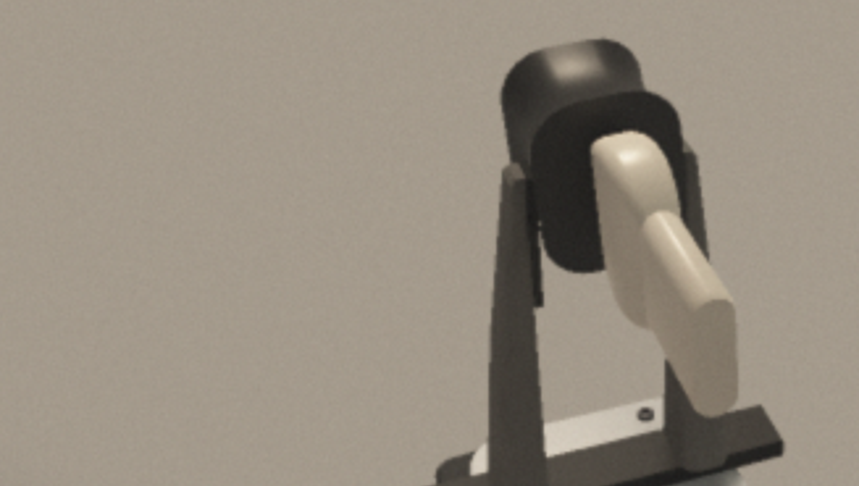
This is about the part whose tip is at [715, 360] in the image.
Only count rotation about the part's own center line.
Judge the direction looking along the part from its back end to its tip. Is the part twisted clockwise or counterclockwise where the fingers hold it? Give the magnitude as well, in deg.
4° clockwise
